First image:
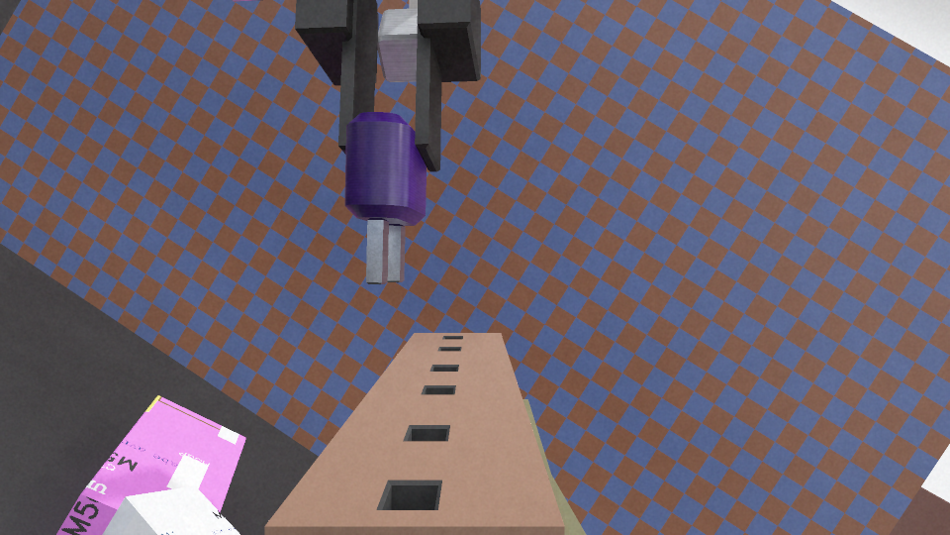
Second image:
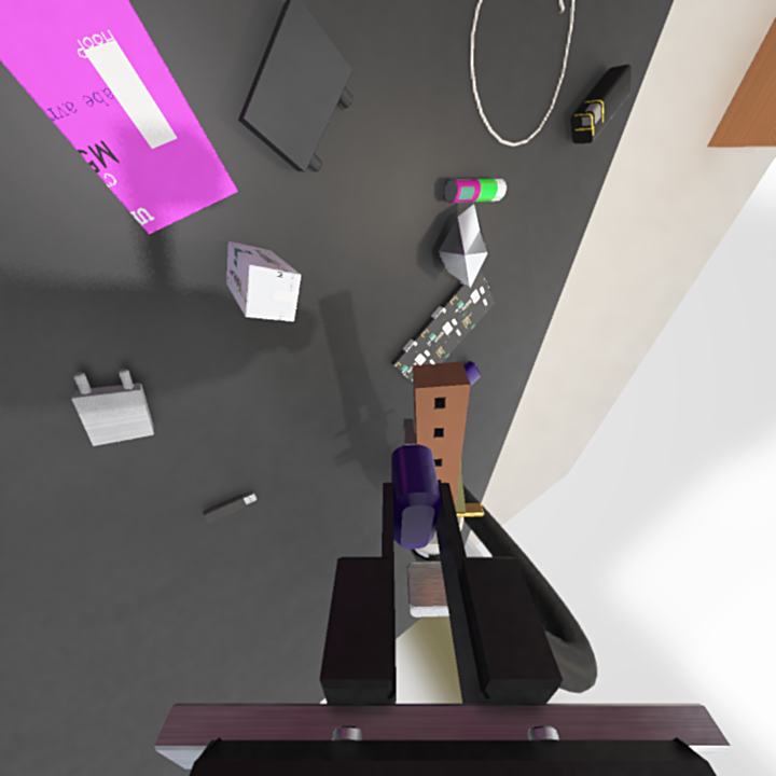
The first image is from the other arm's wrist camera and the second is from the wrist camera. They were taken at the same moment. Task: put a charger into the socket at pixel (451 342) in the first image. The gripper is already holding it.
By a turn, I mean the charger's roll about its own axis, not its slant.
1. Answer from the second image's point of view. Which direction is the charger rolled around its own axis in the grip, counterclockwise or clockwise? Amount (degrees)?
0°
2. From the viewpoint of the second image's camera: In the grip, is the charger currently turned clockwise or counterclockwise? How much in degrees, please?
0°
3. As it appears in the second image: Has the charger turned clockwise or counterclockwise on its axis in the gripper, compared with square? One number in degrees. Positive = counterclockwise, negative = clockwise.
0
